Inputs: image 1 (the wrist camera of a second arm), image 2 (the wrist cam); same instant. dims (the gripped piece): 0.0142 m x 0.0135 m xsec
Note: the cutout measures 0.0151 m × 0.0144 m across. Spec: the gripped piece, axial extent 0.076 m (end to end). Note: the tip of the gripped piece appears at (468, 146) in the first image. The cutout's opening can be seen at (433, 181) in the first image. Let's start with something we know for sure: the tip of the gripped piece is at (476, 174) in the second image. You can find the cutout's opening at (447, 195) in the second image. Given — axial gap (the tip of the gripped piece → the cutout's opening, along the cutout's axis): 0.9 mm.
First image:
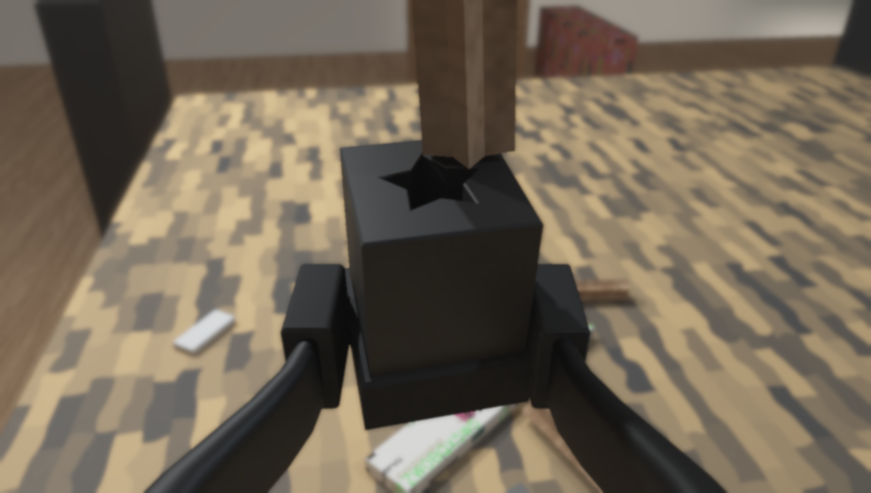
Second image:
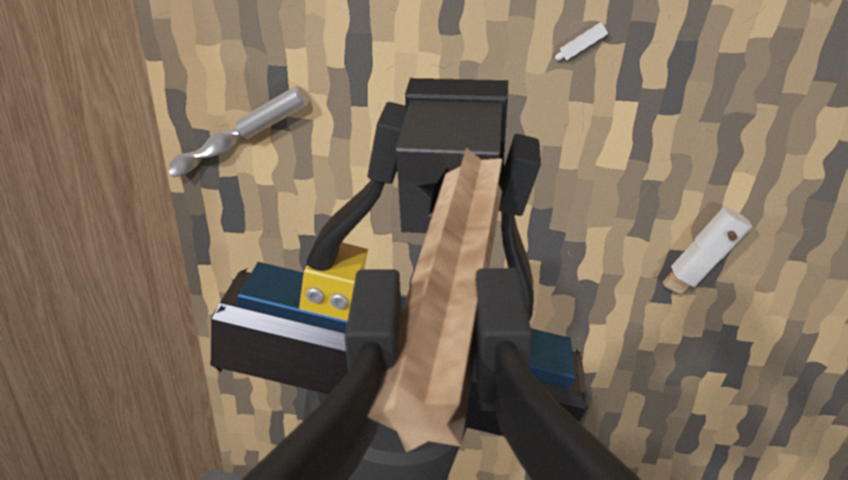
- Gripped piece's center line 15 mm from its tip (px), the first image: (465, 51)
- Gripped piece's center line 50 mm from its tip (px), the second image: (445, 306)
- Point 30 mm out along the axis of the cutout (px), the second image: (434, 275)
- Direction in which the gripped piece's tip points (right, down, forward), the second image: [0.18, -0.55, 0.82]
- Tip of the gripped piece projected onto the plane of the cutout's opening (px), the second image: (476, 172)
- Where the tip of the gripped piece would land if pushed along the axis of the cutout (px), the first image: (468, 151)
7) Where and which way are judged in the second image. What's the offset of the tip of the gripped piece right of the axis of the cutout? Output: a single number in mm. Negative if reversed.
6.5
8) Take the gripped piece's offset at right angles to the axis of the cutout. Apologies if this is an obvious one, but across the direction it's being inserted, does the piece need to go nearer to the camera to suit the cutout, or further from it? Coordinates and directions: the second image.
further
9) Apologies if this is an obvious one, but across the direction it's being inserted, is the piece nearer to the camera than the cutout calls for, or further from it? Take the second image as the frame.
nearer
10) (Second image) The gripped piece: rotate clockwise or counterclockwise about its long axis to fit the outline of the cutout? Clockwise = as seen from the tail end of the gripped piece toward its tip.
Clockwise
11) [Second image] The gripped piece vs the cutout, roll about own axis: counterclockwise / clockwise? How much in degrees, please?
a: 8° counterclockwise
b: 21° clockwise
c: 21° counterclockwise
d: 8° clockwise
c
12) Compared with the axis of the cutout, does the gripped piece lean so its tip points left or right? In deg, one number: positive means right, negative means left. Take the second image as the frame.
4
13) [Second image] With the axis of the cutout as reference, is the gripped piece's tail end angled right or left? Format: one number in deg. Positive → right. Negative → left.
-4
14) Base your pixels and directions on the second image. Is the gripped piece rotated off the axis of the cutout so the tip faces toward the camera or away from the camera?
Away
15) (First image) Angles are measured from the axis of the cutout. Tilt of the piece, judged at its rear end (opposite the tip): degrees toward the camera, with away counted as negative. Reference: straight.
-4°
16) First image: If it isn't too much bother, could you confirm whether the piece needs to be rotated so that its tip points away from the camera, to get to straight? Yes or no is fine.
Yes
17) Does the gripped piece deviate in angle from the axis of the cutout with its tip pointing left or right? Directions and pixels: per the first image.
Right
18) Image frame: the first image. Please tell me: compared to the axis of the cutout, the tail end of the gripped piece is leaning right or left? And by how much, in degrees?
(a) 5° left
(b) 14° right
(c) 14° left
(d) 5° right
a
